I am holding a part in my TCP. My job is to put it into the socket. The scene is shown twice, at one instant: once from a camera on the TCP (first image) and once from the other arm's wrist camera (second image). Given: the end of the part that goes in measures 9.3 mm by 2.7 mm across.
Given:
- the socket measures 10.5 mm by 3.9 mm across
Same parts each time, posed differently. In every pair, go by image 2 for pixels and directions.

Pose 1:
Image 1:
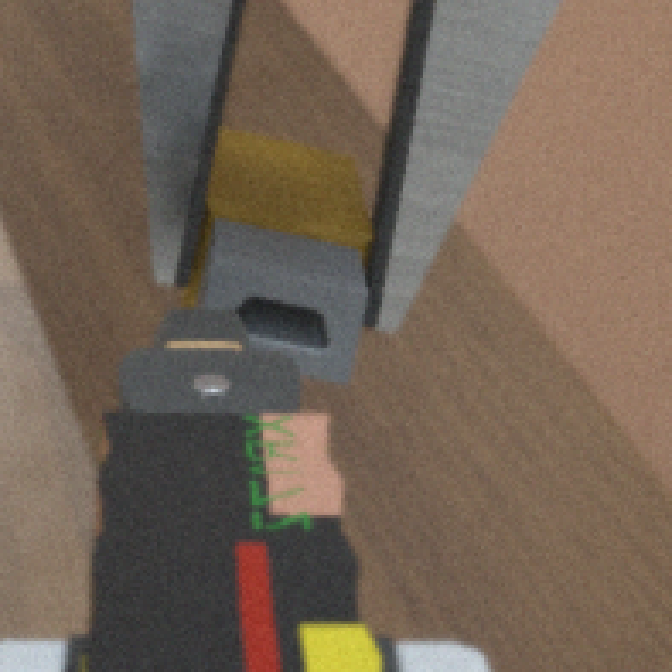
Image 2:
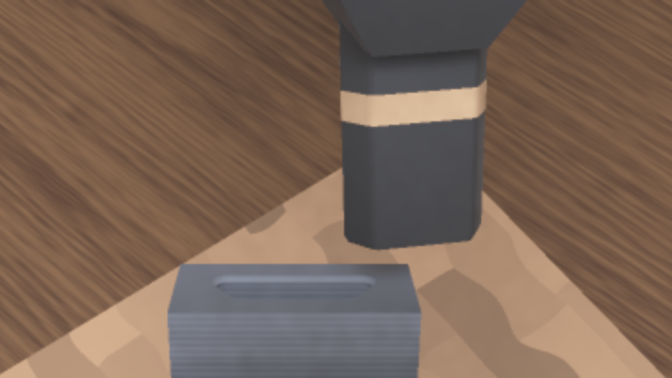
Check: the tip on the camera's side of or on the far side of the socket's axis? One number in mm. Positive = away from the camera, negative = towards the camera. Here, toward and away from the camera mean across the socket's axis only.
0.7
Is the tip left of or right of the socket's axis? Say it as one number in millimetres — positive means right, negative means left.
8.0
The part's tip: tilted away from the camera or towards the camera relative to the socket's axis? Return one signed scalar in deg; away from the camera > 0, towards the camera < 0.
0
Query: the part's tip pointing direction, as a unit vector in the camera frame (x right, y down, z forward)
[0.04, 0.88, 0.47]

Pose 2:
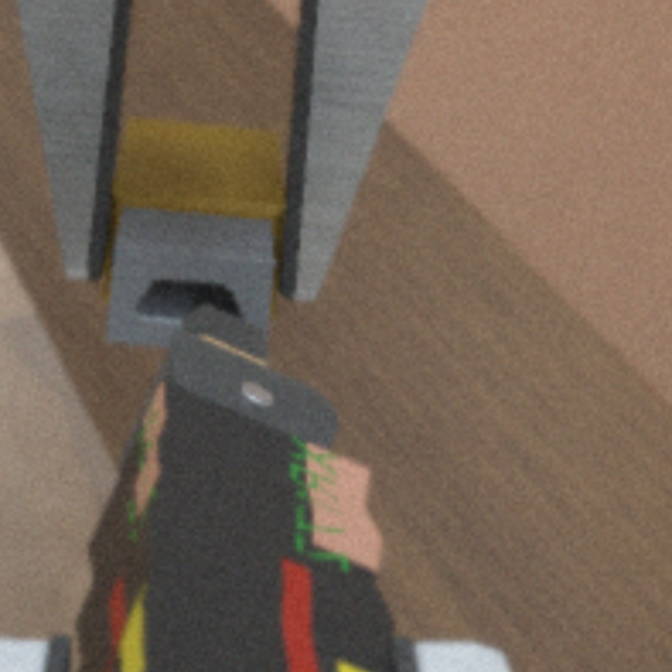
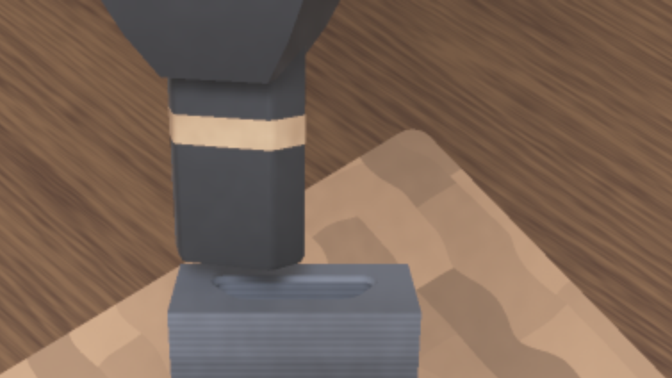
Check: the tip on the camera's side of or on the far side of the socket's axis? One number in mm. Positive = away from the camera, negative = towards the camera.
1.8
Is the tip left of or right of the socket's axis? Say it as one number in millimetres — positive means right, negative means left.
-4.1
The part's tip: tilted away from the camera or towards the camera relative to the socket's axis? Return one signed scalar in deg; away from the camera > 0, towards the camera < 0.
-1
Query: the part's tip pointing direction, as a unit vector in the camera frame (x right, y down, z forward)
[0.00, 0.89, 0.46]

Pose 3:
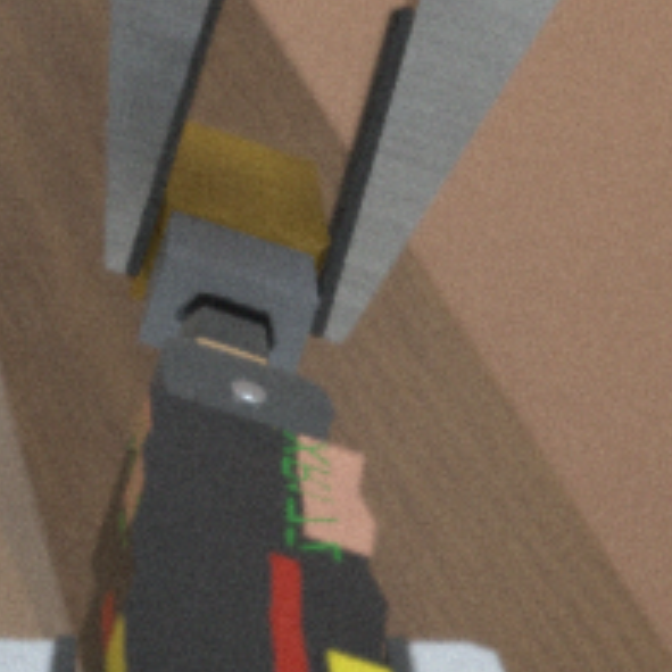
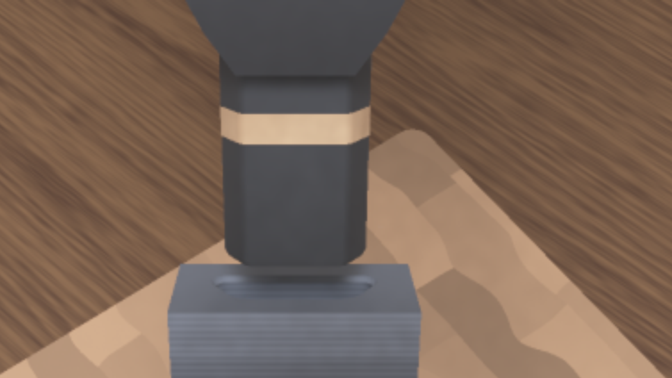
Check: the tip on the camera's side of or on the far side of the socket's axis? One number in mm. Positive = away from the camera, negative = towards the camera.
-0.1
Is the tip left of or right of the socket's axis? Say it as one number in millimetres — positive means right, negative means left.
0.1
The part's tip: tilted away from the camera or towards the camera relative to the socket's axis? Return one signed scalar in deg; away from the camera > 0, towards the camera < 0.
0
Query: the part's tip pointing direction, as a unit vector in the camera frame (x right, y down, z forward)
[0.00, 0.88, 0.47]
